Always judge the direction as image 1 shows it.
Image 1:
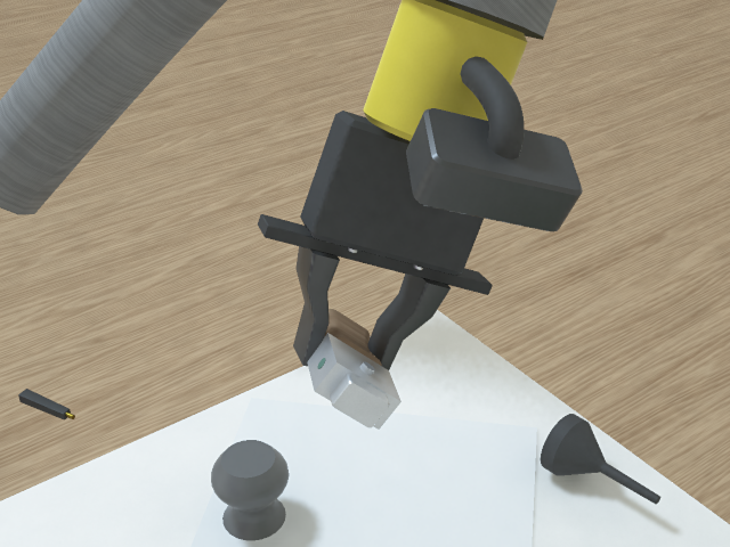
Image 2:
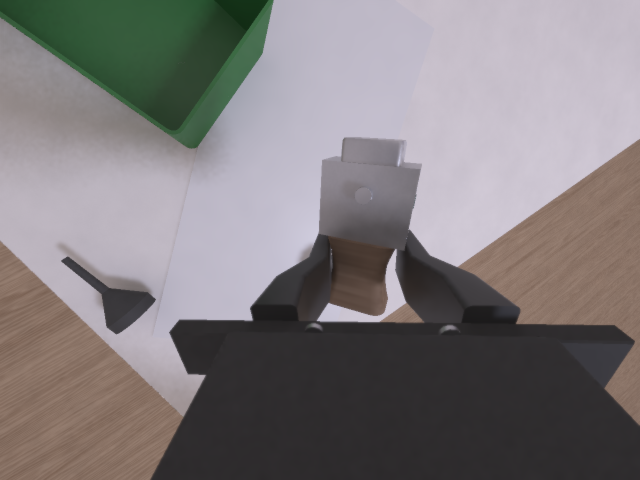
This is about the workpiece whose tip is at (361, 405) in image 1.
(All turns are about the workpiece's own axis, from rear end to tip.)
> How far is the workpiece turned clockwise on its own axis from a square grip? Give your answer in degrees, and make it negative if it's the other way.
16.8
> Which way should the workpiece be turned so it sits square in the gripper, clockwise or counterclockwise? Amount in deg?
Counterclockwise, 16.8 degrees
